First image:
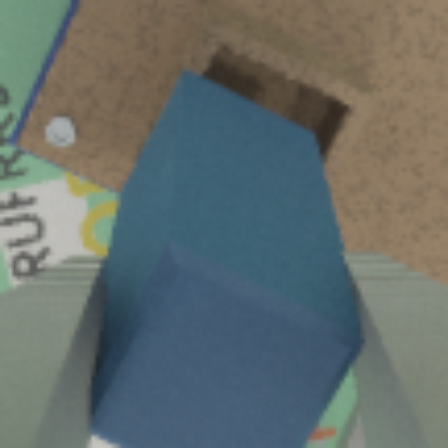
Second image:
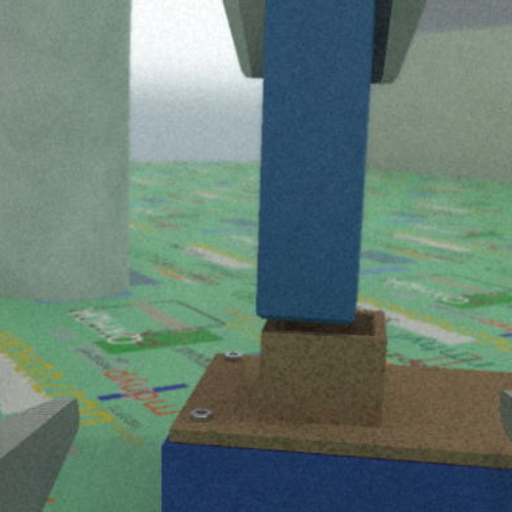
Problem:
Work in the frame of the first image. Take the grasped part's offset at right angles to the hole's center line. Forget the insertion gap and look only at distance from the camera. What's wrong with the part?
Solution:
Too far from the camera.

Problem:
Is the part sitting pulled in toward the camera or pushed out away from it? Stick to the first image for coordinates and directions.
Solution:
Pushed out away from the camera, 2 mm.

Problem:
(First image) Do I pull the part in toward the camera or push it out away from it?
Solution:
Pull it in toward the camera, 2 mm.

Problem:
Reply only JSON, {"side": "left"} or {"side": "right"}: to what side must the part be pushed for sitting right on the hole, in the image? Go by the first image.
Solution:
{"side": "right"}

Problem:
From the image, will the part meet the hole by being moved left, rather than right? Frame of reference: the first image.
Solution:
No

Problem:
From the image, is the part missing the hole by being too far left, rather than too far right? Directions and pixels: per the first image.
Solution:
Yes

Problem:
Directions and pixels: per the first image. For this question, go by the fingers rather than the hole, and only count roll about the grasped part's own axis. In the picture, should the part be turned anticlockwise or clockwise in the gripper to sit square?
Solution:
anticlockwise

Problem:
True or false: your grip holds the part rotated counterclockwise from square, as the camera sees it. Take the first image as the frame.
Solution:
False

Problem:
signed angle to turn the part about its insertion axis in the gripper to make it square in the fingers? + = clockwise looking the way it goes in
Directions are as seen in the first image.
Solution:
-28°
